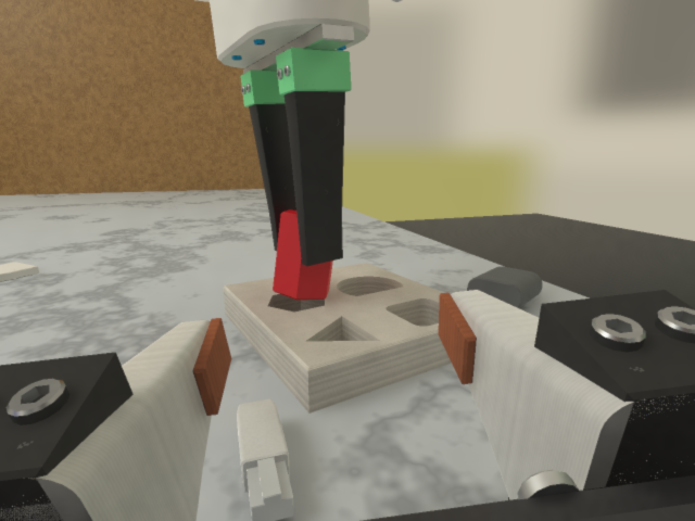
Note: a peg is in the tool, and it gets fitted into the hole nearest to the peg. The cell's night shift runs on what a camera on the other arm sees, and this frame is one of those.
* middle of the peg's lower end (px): (301, 292)
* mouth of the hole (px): (297, 300)
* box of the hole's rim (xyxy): [268, 290, 325, 311]
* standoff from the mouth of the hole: 2.8 mm
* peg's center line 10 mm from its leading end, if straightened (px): (301, 276)
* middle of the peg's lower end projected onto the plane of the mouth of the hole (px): (301, 296)
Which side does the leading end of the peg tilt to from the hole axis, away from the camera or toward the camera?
toward
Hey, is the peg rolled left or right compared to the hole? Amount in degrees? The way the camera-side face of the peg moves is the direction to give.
left, 5°
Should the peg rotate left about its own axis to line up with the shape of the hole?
no
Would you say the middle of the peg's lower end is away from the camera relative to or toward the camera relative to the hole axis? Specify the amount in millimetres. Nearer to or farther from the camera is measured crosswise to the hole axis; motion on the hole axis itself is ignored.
away, 5.8 mm
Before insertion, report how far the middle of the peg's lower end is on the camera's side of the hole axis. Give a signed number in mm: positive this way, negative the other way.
-5.8
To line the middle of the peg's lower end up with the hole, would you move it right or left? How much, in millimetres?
left, 2.5 mm
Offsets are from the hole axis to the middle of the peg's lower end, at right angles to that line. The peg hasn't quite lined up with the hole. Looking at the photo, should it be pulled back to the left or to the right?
It should be pulled back to the left.
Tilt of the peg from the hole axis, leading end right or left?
left
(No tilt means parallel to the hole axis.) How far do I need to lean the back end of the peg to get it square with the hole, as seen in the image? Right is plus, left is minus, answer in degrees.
-8°
